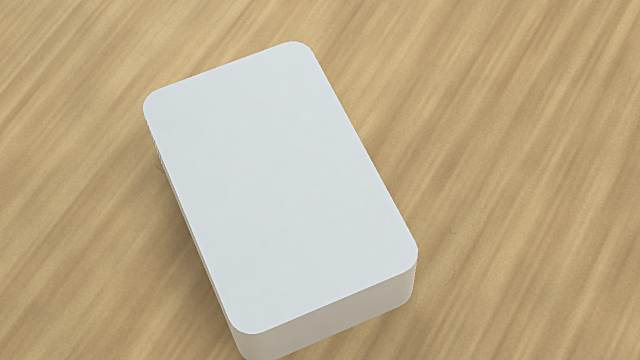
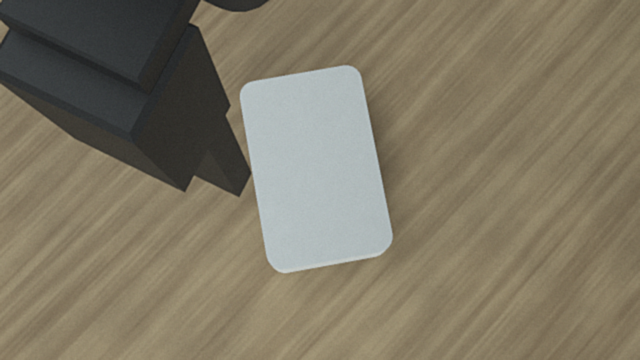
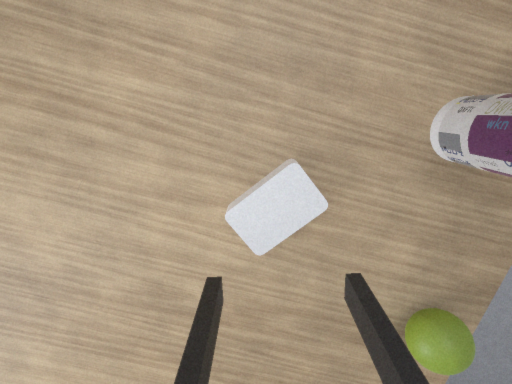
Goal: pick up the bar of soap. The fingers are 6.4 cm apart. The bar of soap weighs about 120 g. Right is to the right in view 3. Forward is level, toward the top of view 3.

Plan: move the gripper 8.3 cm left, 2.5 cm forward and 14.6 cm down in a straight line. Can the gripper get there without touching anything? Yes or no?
Yes
